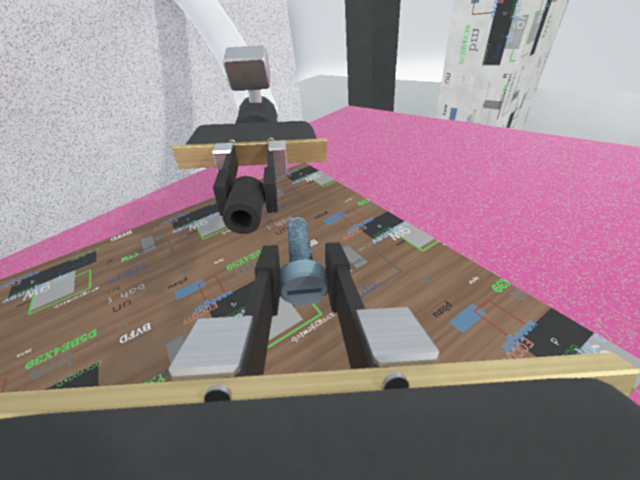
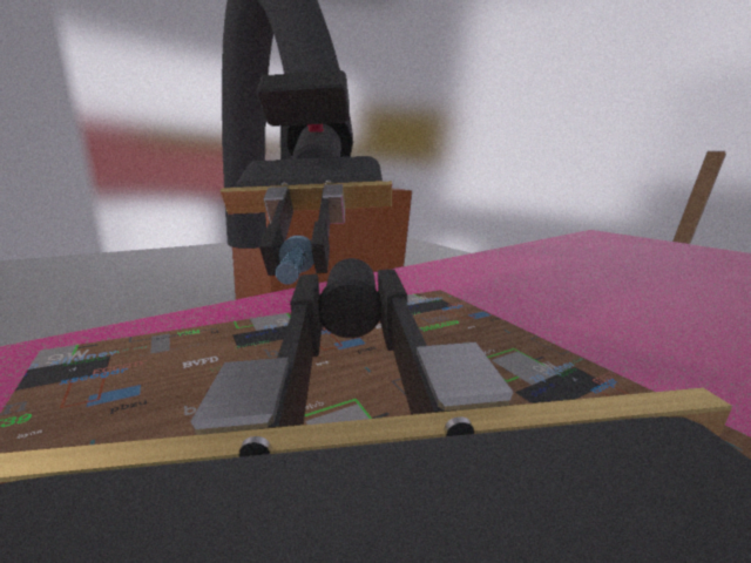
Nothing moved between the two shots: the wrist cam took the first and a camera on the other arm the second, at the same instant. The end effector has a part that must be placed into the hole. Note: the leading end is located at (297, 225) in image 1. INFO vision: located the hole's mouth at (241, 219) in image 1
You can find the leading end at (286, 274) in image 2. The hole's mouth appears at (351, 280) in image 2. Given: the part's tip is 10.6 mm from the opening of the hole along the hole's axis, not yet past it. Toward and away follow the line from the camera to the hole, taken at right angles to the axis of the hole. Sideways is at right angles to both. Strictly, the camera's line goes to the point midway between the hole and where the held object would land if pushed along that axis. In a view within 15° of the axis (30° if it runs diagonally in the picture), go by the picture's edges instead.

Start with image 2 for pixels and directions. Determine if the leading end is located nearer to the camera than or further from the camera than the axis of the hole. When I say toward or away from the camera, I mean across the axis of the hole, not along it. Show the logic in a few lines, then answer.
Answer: Image 2: leading end at (286, 274), hole at (351, 280)
Image 1: leading end at (297, 225), hole at (241, 219)
Let g be the gap along the axis, d the offset away from image 2's camera, and s the offset to the right in image 2
s ≈ -31.5 mm
In image 2 it looks 0.9 mm out along the axis: 0.34 g - 0.9 d - 0.27 s = 0.9
In image 1 it looks -4.8 mm out along the axis: 0.57 g + 0.58 d + 0.58 s = -4.8
Solving: g = 10.9 mm, d = 12.6 mm
Answer: Further

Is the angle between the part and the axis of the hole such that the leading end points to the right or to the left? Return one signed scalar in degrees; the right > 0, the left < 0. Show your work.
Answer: Leading end at (286, 274)
30 mm back along its center line: (295, 259)
If it were straight, that would be at (297, 258)
The difference has a component of 1.5 px to the left
At about 1.7 px/mm, that's 1.5 / 1.7 = 0.9 mm
Its tail end leans asin(0.9 / 30) = 2° that way, so its leading end points to the right
Answer: +2

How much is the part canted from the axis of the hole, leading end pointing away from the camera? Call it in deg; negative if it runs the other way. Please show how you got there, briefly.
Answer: Leading end at (286, 274)
30 mm back along its center line: (295, 259)
If it were straight, that would be at (297, 258)
The difference has a component of 2.3 px further from the camera
At about 1.57 px/mm, that's 2.3 / 1.57 = 1.5 mm
Its tail end leans asin(1.5 / 30) = 3° that way, so its leading end points nearer to the camera
Answer: -3
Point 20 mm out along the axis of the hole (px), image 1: (236, 239)
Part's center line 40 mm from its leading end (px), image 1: (302, 275)
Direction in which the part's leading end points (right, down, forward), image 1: [-0.11, -0.65, 0.75]
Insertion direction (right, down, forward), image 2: [0.03, 0.36, -0.93]
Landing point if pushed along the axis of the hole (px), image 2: (282, 281)
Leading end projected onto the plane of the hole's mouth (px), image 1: (296, 215)
